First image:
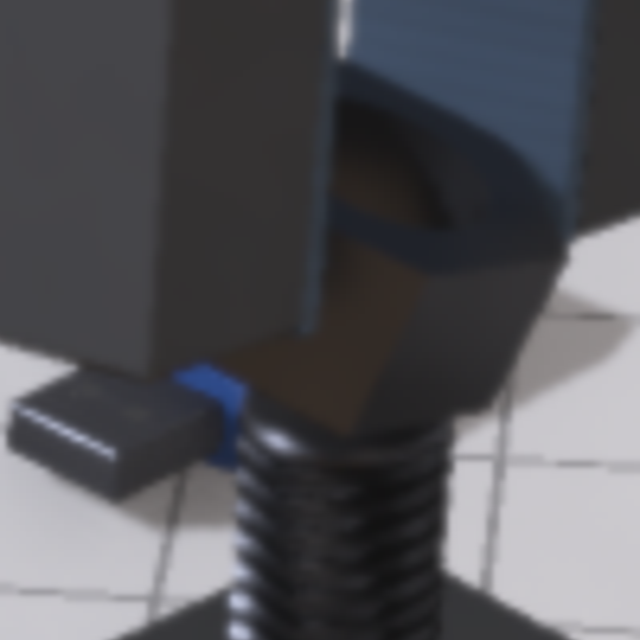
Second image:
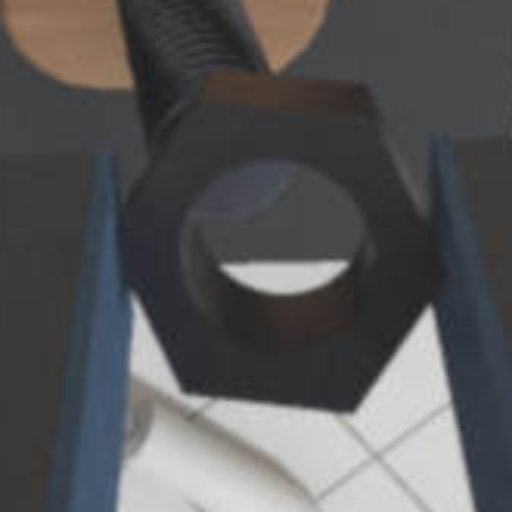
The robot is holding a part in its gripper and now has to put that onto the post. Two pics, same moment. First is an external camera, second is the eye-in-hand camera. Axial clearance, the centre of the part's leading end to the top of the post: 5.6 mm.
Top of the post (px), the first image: (348, 402)
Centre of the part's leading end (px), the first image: (299, 322)
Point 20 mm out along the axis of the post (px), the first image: (368, 60)
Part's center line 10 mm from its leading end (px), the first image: (377, 163)
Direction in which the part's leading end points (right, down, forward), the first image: [-0.30, 0.72, 0.63]
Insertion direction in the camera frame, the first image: [0.06, 0.79, 0.61]
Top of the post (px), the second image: (226, 154)
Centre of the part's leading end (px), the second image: (280, 206)
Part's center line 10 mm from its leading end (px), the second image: (276, 256)
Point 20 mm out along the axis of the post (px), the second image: (282, 329)
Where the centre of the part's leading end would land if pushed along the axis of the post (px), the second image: (264, 165)
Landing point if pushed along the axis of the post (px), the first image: (294, 414)

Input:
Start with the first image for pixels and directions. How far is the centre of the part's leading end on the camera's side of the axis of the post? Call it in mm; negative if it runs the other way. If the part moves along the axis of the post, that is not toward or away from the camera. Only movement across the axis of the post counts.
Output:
+2

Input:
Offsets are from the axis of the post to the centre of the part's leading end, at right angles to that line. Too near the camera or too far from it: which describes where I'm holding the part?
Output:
Too near the camera.

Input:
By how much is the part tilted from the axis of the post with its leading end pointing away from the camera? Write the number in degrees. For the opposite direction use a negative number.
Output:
0

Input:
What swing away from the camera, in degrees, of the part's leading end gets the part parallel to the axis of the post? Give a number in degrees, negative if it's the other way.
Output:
0

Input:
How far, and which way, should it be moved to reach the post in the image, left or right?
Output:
3 mm right

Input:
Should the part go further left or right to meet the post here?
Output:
right

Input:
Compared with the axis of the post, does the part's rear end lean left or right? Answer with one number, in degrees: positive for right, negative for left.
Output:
+21

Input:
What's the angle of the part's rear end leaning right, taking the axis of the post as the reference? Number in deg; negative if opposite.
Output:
+21
